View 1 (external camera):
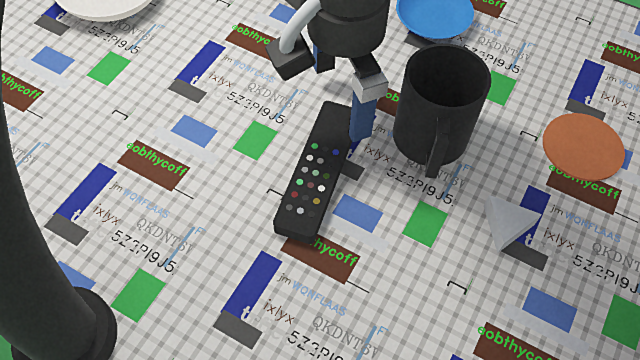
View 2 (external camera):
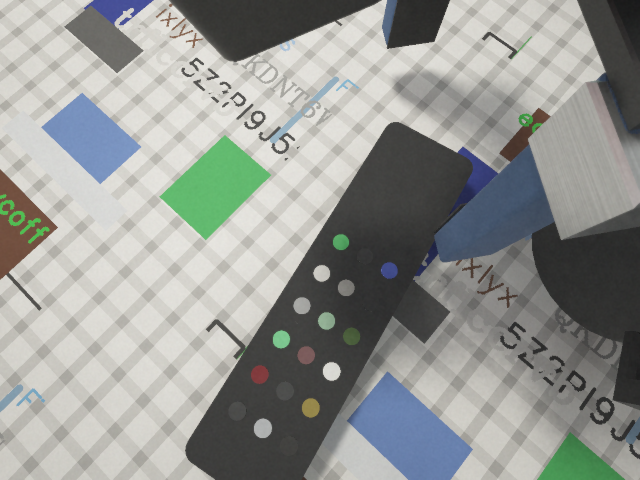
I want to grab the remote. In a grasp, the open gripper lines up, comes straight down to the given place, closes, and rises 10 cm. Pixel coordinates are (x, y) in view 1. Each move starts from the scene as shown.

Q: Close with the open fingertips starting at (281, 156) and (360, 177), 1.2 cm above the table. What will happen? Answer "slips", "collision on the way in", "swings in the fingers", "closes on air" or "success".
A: success

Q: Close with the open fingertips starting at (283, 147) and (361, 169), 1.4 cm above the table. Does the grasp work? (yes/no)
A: yes

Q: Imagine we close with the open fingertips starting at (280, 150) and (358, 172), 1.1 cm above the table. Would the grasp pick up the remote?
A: Yes

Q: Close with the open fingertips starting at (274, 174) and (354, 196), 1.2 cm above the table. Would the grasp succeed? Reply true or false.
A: true

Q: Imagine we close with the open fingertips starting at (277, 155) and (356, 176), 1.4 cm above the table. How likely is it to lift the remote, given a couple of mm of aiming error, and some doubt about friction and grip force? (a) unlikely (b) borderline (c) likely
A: c

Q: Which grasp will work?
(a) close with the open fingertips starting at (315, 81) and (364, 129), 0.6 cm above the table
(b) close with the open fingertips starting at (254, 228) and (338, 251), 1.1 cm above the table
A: (b)
